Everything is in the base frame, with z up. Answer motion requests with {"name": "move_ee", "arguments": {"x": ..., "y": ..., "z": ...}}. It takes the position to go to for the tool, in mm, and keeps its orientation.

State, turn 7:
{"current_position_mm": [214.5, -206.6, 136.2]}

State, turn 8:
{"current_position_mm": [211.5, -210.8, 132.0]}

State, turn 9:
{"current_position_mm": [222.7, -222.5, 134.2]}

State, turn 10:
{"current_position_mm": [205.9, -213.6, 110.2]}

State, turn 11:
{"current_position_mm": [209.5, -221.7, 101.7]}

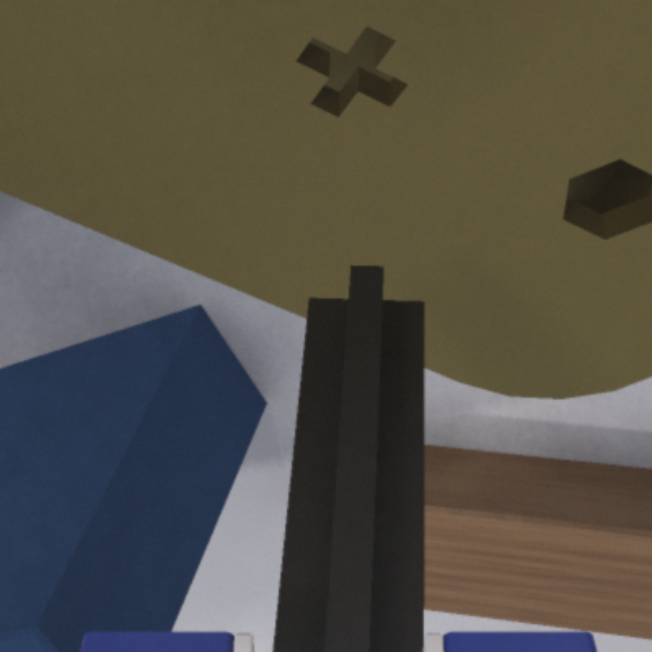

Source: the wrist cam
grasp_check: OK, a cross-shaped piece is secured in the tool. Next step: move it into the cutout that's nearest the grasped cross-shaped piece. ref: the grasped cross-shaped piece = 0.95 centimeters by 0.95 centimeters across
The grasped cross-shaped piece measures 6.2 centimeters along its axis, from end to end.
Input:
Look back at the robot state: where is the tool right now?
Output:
[209.5, -221.7, 101.7]
